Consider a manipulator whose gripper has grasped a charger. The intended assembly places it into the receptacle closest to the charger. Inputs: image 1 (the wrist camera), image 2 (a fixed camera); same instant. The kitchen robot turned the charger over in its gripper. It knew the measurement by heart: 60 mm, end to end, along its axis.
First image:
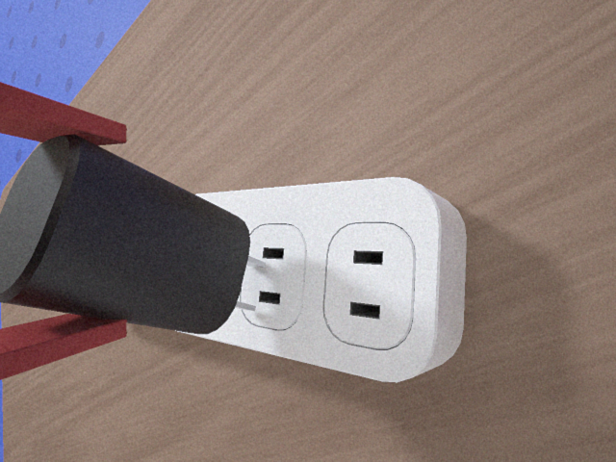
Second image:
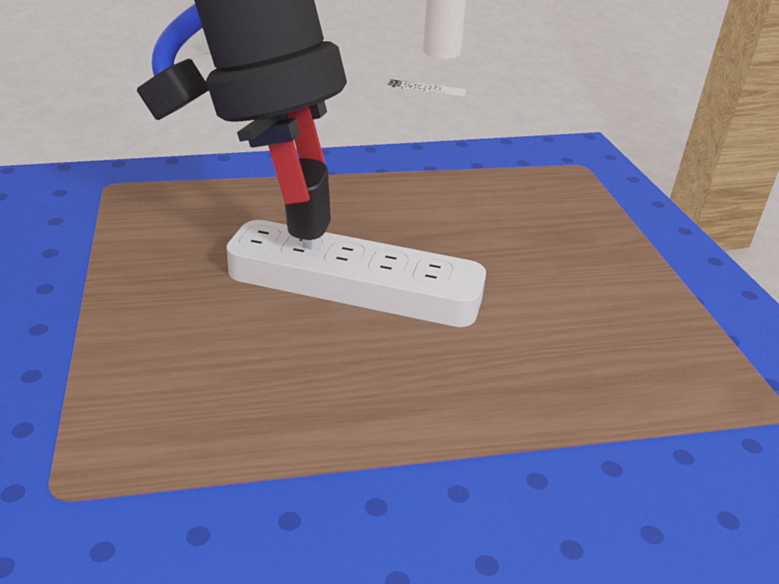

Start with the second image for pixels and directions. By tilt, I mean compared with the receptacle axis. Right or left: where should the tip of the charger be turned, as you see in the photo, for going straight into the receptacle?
left
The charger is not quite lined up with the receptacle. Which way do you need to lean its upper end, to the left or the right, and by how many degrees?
To the right, 4°
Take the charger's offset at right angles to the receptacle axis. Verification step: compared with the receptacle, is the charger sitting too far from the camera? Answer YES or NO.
YES
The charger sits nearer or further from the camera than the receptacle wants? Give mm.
Further, 2 mm.
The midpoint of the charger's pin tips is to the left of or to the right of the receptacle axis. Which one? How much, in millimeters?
6 mm right
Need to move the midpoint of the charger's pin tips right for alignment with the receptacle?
No
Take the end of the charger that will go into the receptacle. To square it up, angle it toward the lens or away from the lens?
Toward the lens
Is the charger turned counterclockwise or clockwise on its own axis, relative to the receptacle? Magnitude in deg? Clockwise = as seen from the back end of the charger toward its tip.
0°
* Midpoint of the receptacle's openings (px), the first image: [271, 275]
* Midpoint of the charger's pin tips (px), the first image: [253, 286]
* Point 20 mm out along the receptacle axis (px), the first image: [217, 272]
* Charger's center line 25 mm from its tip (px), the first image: [184, 263]
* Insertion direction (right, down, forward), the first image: [0.59, 0.13, 0.80]
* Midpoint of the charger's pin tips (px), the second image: [310, 242]
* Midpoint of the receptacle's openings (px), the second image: [301, 245]
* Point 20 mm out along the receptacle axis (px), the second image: [301, 220]
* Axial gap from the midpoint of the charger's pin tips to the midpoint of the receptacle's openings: 2 mm
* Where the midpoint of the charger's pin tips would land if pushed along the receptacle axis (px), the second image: [310, 244]
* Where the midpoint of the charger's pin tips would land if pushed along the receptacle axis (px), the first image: [257, 286]
